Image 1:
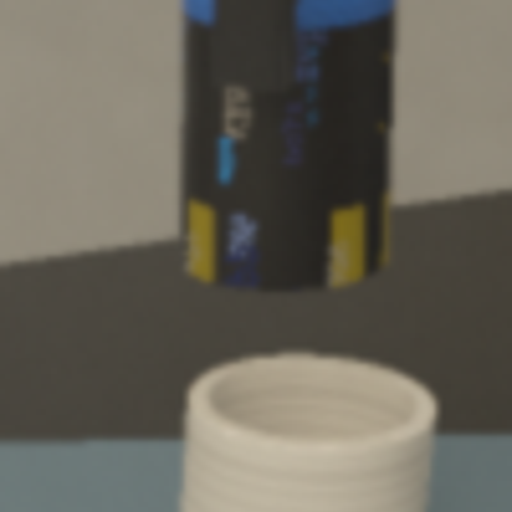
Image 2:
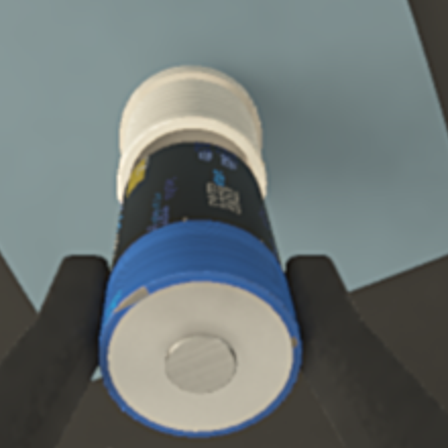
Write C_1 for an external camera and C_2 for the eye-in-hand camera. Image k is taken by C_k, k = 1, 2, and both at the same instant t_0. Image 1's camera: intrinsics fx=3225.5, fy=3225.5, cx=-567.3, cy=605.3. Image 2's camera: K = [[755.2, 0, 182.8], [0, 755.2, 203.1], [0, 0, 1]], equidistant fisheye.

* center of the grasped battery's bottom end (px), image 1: [283, 259]
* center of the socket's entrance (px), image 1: [311, 399]
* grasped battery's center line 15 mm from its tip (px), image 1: [285, 170]
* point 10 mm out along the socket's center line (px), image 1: [316, 343]
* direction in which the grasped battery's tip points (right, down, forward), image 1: [0.09, 0.91, 0.41]
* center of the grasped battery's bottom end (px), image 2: [192, 207]
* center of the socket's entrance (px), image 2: [192, 187]
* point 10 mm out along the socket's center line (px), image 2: [192, 204]
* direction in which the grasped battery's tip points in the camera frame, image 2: [-0.01, -0.40, 0.92]
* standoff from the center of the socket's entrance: 23.9 mm
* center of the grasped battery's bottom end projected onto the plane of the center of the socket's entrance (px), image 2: [191, 165]
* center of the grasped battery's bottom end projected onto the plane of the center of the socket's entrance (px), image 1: [273, 395]
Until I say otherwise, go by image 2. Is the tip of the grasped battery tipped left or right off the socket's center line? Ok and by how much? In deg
0.7° left
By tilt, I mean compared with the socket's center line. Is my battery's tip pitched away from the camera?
Yes.
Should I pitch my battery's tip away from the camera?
No.
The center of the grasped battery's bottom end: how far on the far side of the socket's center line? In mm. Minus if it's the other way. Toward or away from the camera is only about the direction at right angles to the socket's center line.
-6.3
